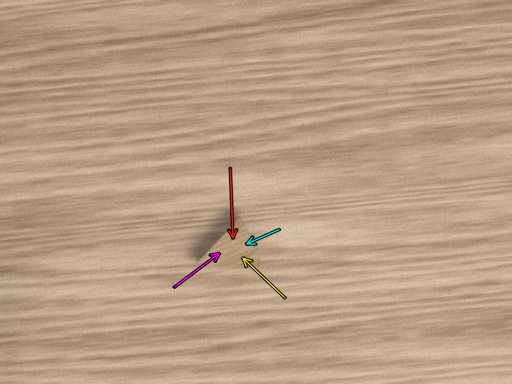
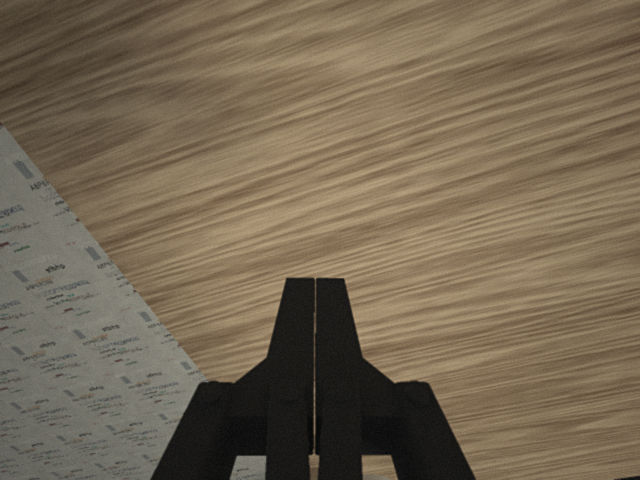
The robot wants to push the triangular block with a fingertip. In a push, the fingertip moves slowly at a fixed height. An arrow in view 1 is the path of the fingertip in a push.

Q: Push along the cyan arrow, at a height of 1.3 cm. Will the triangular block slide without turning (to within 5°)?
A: Yes

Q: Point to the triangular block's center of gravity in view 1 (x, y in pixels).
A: [233, 249]
